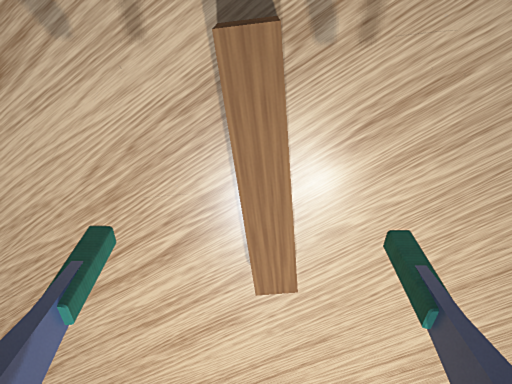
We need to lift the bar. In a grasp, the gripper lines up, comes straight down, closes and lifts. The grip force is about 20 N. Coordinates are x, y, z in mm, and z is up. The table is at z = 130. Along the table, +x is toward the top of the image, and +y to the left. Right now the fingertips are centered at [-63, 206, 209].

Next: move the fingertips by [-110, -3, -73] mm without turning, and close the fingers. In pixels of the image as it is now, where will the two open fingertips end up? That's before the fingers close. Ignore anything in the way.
[189, 287] and [323, 289]

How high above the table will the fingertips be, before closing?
6 mm

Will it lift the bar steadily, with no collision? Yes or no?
No

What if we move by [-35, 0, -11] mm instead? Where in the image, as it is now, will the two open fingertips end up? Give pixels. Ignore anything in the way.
[142, 279] and [360, 282]

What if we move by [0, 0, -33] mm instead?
[142, 185] and [359, 189]

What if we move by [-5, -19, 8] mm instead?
[166, 260] and [446, 264]

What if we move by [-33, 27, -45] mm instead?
[108, 228] and [292, 231]

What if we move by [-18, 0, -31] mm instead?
[148, 221] and [354, 224]

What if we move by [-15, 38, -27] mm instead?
[58, 221] and [273, 224]
